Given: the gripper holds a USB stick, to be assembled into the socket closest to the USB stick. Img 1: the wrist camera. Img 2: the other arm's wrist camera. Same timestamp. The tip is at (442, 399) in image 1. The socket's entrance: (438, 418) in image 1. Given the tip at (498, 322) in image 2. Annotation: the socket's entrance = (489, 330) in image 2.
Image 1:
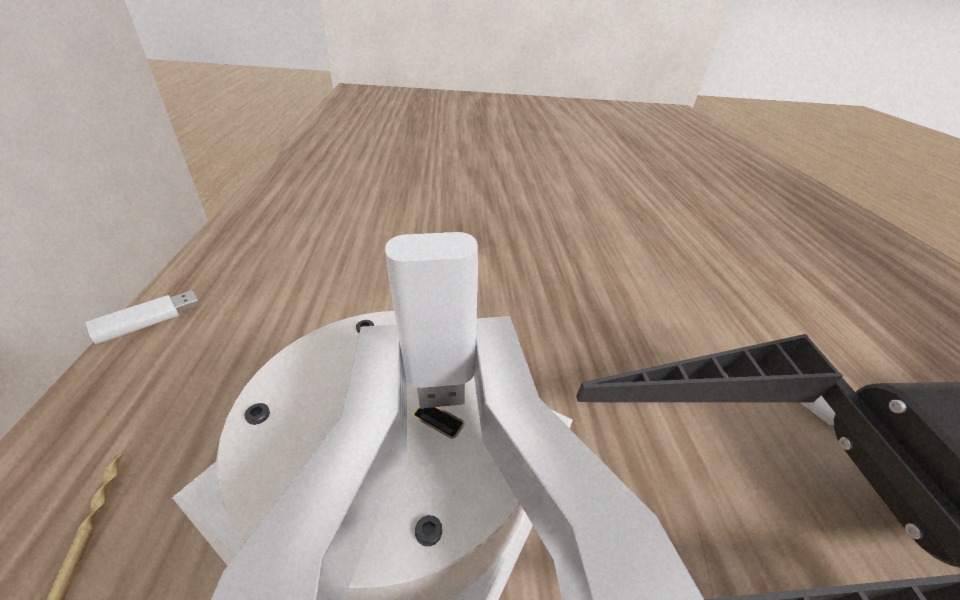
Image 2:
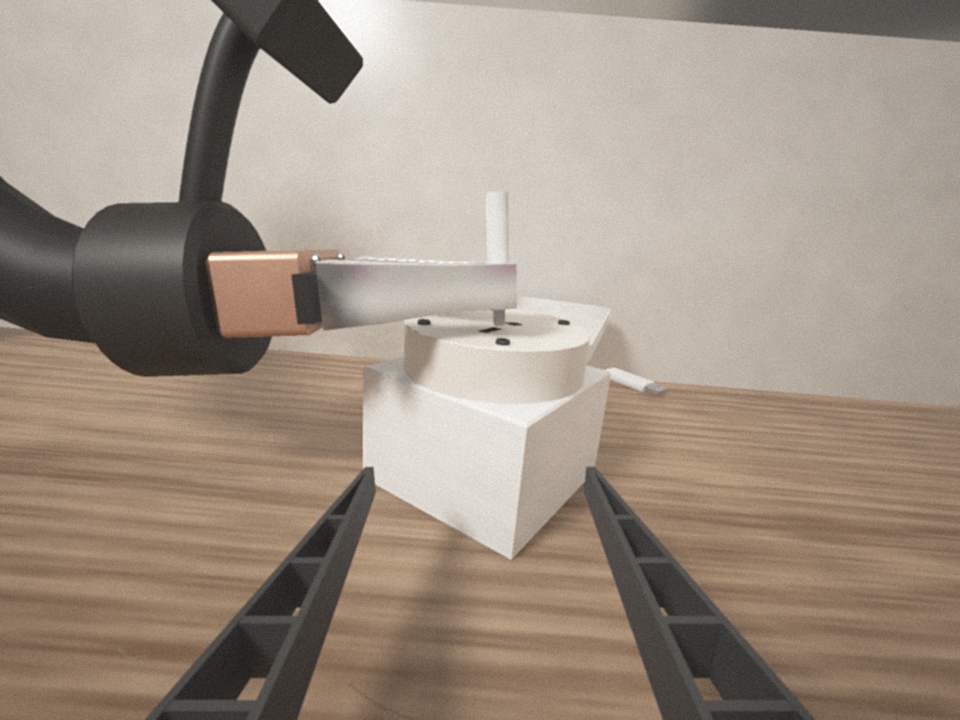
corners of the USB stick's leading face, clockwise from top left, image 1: (419, 394), (463, 390), (465, 404), (419, 409)
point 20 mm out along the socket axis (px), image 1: (439, 368)
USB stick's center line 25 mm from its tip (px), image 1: (438, 339)
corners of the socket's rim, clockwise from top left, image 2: (476, 331), (493, 326), (503, 329), (486, 333)
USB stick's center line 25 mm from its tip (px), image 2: (498, 262)
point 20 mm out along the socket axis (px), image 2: (493, 282)
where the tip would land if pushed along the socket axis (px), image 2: (498, 331)
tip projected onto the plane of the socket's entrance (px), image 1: (441, 408)

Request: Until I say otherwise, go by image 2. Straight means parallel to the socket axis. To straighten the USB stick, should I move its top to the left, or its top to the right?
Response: Top to the right

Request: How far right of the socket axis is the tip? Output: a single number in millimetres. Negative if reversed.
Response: 3.5

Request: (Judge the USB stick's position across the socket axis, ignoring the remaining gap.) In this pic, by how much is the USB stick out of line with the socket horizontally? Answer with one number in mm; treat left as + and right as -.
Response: -3.5 mm

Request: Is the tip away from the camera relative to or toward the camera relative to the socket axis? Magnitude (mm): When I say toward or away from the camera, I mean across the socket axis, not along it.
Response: toward, 0.8 mm

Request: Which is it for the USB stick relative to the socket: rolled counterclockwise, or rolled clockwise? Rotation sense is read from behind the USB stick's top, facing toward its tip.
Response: counterclockwise

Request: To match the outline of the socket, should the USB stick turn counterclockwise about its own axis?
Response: no

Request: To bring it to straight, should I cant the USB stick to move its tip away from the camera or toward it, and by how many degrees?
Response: Tip away from the camera, 2.7°
